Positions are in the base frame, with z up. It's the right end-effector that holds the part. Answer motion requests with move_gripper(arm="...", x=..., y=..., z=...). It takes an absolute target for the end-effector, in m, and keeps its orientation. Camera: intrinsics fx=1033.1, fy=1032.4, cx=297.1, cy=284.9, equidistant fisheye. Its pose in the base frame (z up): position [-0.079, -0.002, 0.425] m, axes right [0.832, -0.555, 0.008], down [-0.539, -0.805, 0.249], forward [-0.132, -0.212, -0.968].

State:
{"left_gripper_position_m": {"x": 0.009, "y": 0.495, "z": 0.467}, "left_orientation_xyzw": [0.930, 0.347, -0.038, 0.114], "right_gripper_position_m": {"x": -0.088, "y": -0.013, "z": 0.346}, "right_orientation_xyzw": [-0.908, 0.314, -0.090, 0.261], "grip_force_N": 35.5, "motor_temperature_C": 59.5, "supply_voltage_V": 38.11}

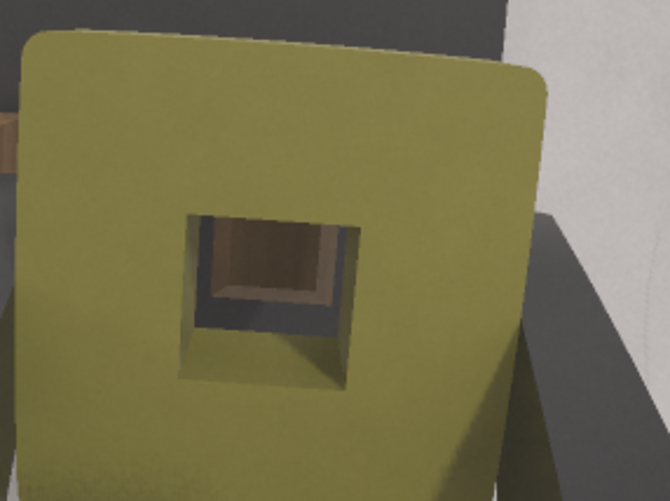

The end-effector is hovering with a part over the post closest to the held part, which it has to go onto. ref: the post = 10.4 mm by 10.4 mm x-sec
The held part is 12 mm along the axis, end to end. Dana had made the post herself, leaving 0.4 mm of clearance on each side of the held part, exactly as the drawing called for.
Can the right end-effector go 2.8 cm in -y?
move_gripper(arm="right", x=-0.088, y=-0.041, z=0.346)
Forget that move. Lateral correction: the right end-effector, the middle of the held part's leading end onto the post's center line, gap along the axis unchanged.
move_gripper(arm="right", x=-0.088, y=-0.013, z=0.346)
